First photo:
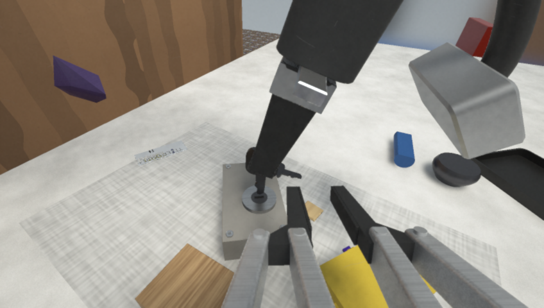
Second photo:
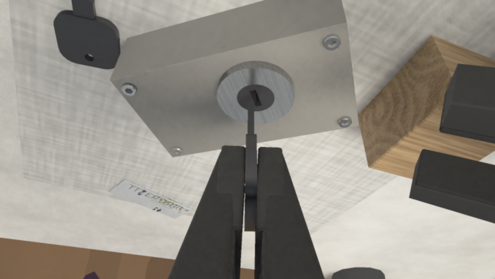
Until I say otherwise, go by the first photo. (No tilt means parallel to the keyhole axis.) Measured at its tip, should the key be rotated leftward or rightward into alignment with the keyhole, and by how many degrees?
Rightward, 3°
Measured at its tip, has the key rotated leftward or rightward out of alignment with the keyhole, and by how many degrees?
Leftward, 3°
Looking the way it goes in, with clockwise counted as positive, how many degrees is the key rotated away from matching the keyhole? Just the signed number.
+19
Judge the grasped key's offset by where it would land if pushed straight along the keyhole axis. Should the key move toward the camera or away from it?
toward
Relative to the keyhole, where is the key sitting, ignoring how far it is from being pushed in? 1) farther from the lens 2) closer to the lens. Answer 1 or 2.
1
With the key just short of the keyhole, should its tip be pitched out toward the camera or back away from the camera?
Out toward the camera
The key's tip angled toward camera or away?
away
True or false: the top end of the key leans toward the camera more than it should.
True
